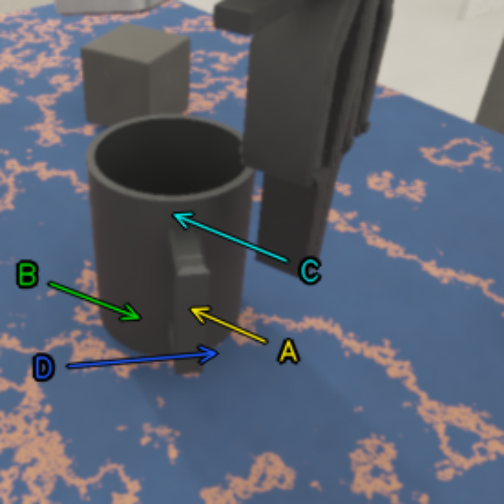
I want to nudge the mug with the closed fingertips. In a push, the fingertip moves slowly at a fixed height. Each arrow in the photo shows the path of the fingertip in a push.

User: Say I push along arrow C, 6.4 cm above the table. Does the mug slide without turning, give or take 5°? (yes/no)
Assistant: yes
